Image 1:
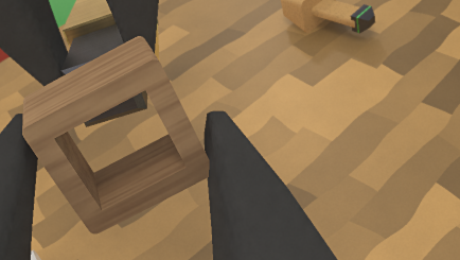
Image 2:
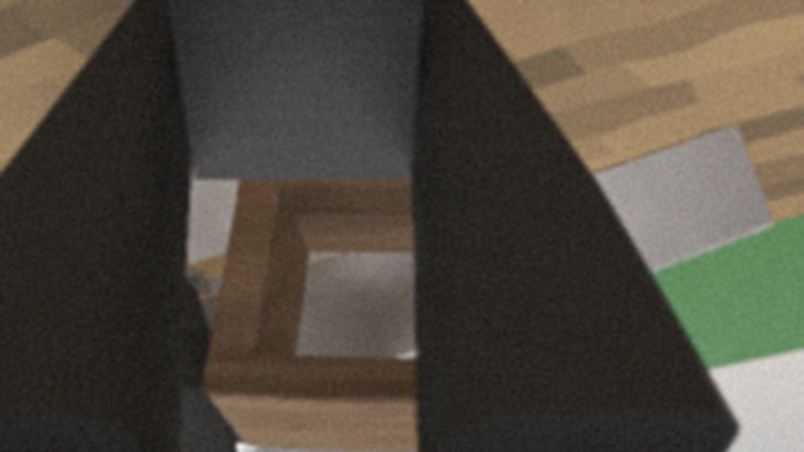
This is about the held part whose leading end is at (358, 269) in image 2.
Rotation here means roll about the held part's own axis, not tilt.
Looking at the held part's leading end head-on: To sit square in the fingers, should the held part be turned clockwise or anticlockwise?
Anticlockwise
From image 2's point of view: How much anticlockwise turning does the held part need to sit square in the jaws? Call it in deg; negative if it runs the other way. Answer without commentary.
26
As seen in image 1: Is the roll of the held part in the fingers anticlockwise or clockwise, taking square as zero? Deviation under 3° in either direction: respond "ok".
Anticlockwise
